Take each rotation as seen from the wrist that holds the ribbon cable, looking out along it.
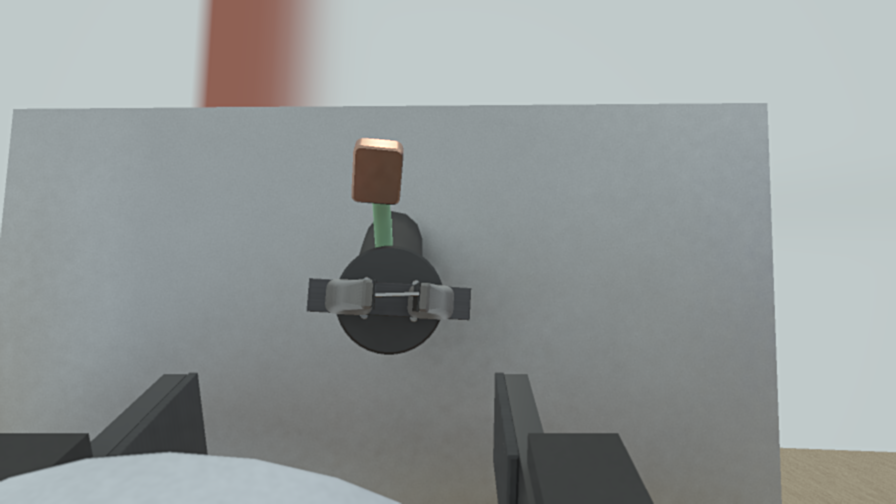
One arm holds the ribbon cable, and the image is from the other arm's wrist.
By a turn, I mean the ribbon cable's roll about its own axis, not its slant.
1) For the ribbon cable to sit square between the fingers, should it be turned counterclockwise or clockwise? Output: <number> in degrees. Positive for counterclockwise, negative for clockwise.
+5
